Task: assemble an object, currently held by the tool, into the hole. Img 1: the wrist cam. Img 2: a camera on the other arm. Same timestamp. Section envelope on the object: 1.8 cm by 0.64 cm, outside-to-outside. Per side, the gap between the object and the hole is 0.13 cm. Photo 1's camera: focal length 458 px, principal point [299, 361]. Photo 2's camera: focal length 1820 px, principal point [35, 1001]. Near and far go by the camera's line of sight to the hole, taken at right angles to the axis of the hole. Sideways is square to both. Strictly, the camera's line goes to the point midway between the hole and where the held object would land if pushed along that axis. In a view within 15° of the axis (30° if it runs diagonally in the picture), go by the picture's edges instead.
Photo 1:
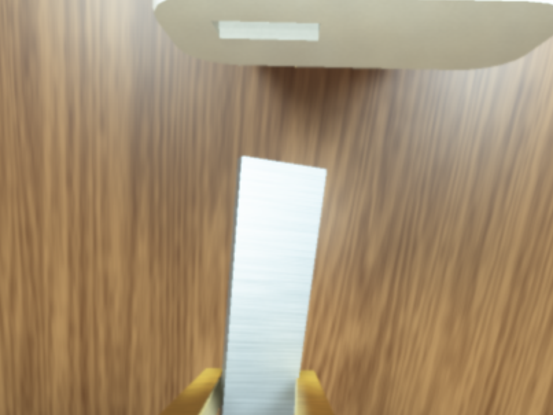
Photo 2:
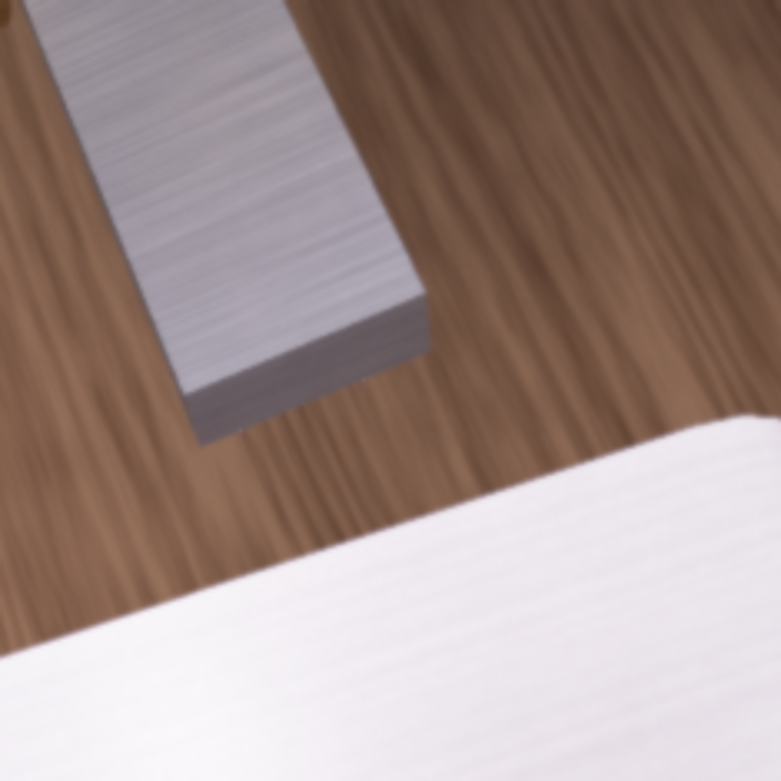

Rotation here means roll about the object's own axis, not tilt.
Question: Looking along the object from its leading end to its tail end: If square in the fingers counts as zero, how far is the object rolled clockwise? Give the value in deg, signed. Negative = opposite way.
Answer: -16
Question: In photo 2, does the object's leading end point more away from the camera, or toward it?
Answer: toward
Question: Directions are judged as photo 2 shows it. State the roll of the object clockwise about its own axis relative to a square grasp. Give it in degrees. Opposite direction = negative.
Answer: -16
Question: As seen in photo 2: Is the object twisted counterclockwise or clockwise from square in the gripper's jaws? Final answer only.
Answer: counterclockwise
